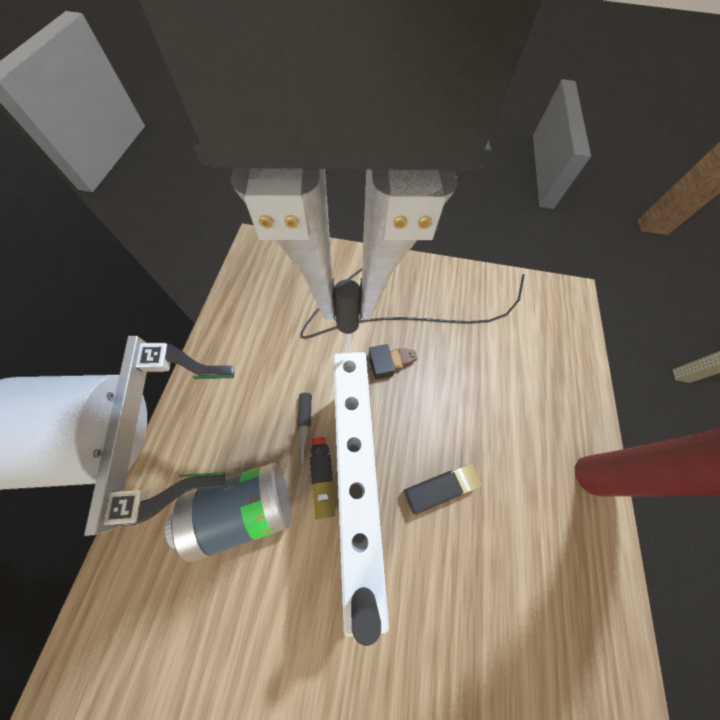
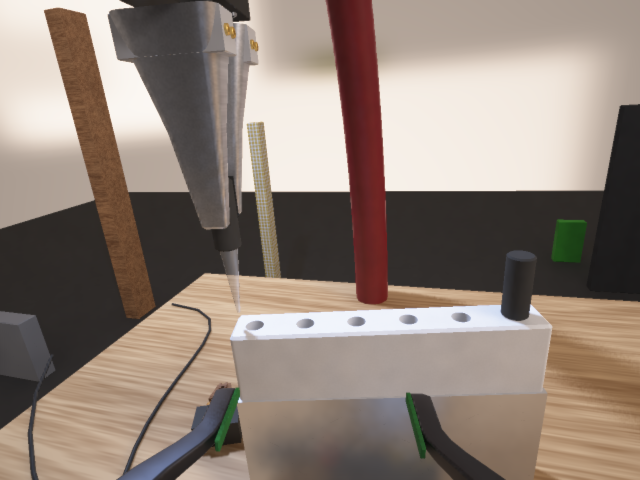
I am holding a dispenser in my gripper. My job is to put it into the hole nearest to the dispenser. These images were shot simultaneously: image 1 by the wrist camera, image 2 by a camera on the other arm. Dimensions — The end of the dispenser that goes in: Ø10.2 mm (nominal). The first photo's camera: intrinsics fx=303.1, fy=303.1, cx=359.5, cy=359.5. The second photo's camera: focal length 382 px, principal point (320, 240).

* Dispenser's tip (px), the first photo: (348, 351)
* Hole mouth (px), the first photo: (349, 366)
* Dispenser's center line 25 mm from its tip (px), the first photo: (347, 336)
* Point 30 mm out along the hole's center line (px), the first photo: (349, 350)
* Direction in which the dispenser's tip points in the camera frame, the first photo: [-0.03, 0.41, 0.91]
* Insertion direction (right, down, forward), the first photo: [-0.03, 0.40, 0.91]
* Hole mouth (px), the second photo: (254, 325)
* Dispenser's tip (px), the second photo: (238, 311)
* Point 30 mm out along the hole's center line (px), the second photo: (248, 280)
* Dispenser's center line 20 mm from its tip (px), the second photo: (233, 281)
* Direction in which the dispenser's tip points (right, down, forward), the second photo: [0.07, 0.94, 0.33]
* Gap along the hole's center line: 0.0102 m
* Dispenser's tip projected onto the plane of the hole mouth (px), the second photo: (241, 326)
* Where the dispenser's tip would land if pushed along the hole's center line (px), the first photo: (348, 357)
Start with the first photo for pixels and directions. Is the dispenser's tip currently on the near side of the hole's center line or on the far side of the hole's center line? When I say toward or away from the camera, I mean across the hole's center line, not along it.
Far side
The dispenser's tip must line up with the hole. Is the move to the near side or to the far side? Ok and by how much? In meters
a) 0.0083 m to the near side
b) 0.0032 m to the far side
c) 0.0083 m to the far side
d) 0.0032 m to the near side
a
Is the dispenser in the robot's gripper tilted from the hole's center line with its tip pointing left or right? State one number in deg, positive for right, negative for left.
0
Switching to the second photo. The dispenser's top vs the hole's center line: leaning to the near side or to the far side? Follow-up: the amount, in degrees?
0°
